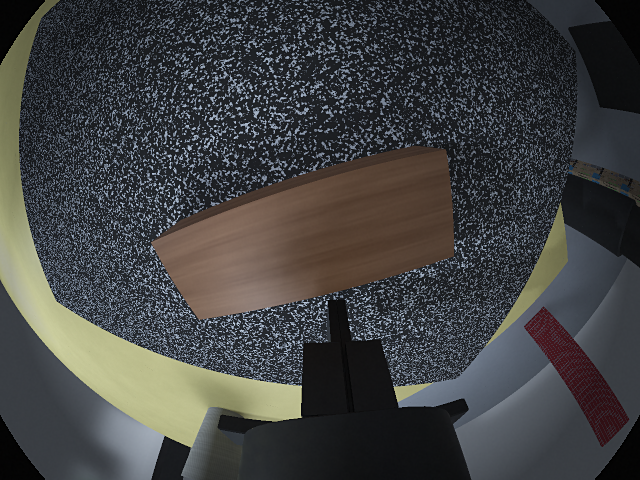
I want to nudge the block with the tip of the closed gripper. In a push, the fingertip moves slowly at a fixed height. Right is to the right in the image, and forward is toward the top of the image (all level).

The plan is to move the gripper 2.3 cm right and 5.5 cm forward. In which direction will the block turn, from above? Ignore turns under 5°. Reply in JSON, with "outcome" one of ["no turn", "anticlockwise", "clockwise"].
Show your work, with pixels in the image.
The push goes from (335, 316) to (392, 219).
In the image, it goes mostly up.
The center of mass is at (300, 235).
The push's line passes right of the center of mass.
Pushing up, right of the center of mass, turns it counterclockwise.
Answer: {"outcome": "anticlockwise"}

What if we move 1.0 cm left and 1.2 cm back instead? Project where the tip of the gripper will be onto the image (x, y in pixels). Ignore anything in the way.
(317, 330)

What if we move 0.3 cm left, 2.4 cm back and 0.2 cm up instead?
(329, 346)

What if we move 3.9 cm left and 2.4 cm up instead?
(256, 349)

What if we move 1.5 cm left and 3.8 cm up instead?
(305, 377)
